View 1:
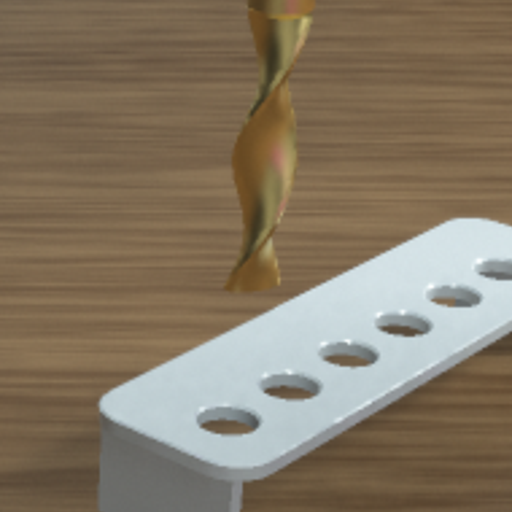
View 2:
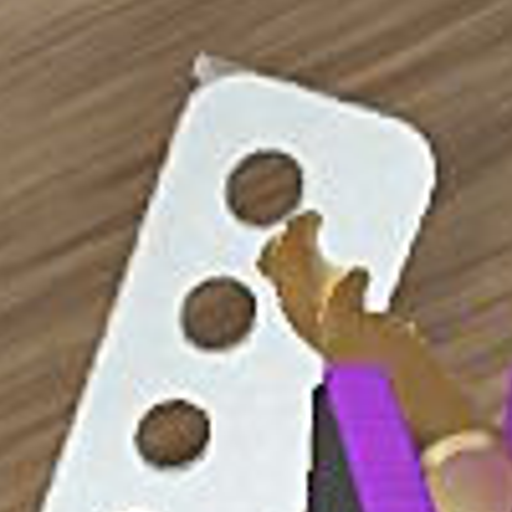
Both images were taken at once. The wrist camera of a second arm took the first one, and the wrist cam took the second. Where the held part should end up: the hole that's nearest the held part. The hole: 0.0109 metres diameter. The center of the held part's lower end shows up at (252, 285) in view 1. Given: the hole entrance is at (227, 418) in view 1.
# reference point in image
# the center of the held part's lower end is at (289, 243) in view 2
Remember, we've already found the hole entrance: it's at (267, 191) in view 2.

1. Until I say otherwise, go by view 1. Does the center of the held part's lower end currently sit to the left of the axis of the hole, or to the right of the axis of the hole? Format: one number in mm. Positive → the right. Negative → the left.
+2

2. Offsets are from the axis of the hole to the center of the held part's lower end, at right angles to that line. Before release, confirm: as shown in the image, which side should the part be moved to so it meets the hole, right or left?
Left

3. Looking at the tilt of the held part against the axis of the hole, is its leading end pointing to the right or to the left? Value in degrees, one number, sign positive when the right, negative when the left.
-1

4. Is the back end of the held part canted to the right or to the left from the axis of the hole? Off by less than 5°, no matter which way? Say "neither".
neither
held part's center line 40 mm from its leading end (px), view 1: (275, 49)
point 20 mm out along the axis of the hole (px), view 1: (236, 313)
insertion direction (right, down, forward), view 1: [-0.04, 0.85, 0.53]
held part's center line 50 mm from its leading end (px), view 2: (381, 370)
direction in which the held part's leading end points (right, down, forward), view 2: [-0.08, -0.35, 0.93]
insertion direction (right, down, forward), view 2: [-0.09, -0.37, 0.93]
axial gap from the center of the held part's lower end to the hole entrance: 26 mm
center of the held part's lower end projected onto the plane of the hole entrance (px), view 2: (251, 191)
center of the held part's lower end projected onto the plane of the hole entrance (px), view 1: (240, 421)

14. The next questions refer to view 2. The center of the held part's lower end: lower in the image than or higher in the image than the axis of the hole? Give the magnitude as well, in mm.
0 mm

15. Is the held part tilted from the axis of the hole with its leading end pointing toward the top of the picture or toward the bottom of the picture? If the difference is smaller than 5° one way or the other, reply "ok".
ok
